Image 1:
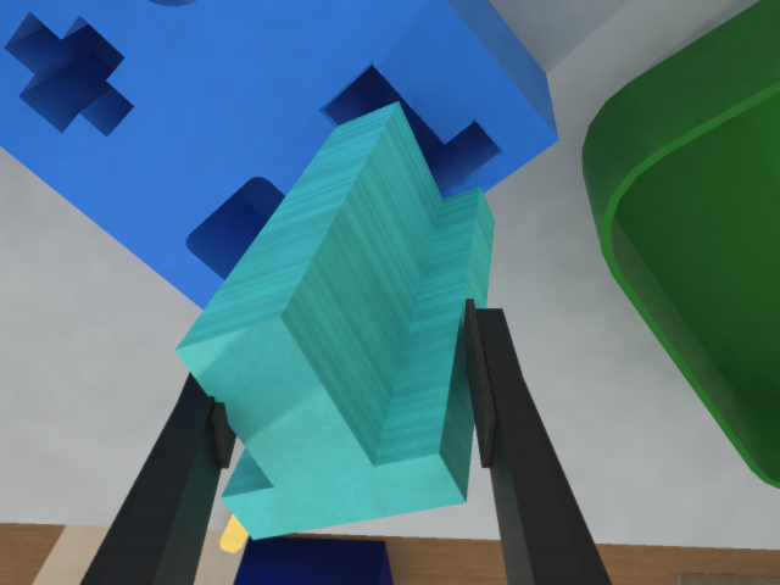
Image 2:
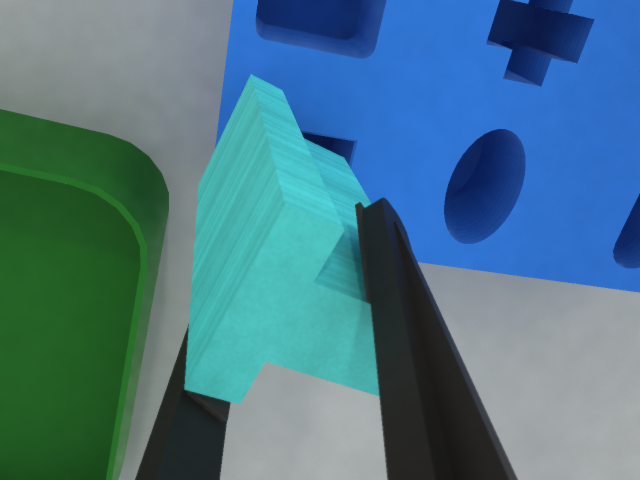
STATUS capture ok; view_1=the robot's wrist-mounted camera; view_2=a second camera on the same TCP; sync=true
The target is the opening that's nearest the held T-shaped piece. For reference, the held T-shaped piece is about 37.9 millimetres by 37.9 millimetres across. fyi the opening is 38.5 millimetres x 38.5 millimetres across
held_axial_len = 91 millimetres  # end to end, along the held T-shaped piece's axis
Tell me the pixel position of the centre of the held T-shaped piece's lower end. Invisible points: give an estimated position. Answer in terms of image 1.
[398, 181]
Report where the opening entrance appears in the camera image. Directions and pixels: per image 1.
[397, 143]
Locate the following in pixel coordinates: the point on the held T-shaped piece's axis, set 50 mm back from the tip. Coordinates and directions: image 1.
[356, 284]
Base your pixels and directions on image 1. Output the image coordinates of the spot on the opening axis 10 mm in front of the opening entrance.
[393, 159]
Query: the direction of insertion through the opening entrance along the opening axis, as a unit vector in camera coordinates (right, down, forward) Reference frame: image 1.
[0.11, -0.58, 0.81]
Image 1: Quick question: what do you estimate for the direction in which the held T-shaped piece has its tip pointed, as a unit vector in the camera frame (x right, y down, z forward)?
[0.17, -0.53, 0.83]
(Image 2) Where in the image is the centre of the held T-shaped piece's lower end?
[279, 156]
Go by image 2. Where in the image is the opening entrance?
[293, 157]
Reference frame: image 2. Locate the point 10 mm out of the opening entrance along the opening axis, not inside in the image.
[294, 168]
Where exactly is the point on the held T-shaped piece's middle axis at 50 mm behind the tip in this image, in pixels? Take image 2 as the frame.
[300, 228]
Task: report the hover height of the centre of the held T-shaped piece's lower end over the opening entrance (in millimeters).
10 mm
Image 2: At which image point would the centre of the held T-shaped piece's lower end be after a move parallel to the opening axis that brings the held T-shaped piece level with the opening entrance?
[278, 146]
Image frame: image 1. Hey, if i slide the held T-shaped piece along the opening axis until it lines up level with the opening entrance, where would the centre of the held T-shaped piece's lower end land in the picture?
[403, 164]
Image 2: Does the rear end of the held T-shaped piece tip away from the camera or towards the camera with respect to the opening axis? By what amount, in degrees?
Away, 1.2 degrees
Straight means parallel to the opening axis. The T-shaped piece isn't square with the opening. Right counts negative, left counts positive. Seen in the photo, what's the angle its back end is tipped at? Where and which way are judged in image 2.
-4.4°
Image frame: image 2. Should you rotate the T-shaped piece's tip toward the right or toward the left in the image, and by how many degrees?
Toward the right, 4.4°
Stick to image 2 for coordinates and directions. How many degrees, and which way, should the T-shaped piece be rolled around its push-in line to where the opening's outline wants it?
17.2° counterclockwise.
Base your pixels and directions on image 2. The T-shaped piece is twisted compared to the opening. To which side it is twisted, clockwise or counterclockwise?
Clockwise
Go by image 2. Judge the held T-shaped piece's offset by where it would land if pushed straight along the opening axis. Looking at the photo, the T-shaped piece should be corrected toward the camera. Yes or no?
No
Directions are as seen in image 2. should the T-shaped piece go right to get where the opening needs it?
yes
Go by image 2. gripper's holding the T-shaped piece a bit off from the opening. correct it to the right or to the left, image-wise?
to the right
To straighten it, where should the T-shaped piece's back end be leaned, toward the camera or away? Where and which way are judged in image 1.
It should be leaned away from the camera.
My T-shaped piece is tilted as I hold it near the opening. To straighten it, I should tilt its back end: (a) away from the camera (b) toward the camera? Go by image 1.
a
